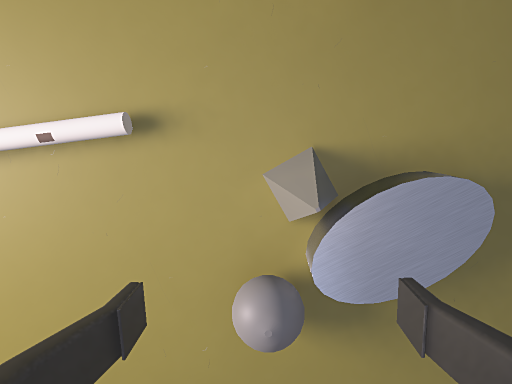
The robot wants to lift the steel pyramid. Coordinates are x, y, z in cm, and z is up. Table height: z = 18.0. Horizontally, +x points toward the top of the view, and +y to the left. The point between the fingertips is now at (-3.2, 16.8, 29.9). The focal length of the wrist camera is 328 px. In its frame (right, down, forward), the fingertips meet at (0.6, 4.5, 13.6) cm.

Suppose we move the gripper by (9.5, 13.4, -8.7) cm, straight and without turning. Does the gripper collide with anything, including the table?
No
